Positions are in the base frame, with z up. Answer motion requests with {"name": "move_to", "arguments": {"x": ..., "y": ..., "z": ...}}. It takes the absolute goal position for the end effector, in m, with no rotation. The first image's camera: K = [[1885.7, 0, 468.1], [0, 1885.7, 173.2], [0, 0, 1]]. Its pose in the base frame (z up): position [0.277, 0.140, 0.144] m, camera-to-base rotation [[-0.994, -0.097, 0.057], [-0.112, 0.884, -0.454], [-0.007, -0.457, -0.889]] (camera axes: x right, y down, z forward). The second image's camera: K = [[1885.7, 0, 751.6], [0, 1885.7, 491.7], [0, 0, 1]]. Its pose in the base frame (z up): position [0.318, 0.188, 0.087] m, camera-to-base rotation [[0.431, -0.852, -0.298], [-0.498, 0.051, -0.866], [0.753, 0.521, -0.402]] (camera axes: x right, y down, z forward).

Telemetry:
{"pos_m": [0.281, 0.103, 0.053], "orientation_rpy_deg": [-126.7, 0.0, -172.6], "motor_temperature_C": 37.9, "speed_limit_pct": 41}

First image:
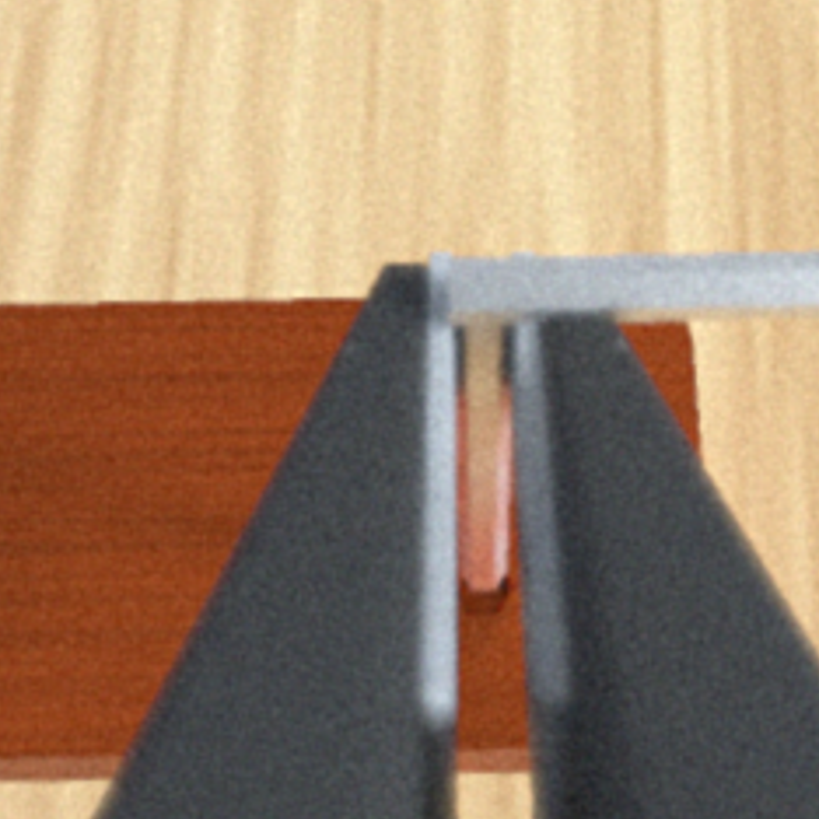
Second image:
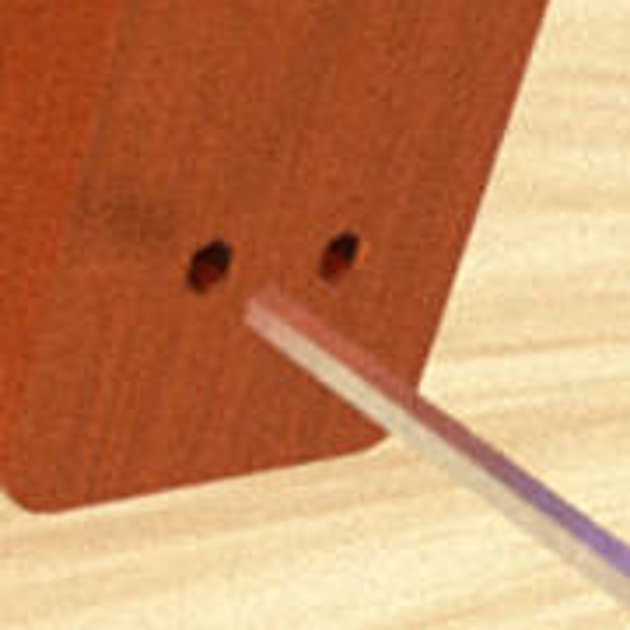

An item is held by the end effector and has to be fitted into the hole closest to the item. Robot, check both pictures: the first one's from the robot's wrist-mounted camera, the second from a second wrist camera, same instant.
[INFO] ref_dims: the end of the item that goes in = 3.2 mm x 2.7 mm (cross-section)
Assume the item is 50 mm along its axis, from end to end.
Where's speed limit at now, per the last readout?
41%

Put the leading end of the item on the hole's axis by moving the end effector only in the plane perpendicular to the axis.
{"name": "move_to", "arguments": {"x": 0.281, "y": 0.103, "z": 0.053}}
